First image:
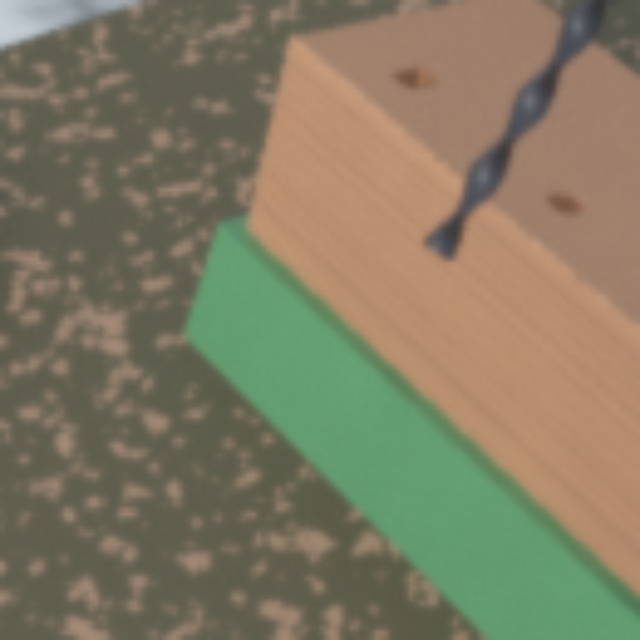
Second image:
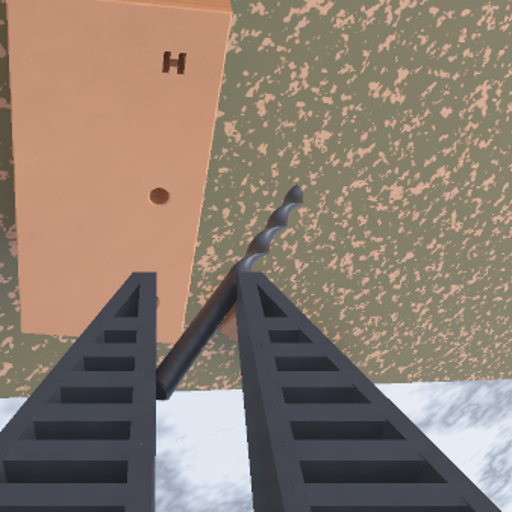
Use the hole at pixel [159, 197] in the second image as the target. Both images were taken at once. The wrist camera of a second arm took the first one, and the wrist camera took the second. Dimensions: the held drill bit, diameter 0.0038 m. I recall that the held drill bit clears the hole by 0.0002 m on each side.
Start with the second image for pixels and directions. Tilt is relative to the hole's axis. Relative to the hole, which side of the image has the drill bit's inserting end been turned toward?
Right

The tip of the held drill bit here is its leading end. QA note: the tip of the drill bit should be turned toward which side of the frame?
Left

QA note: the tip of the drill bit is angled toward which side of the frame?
Right

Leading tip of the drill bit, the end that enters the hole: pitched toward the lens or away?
Away

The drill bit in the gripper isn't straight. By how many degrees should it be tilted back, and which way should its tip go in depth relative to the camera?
7°, tip toward the camera

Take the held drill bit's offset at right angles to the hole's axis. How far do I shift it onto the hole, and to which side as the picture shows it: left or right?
28 mm to the left

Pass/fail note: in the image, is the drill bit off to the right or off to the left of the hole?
Off to the right
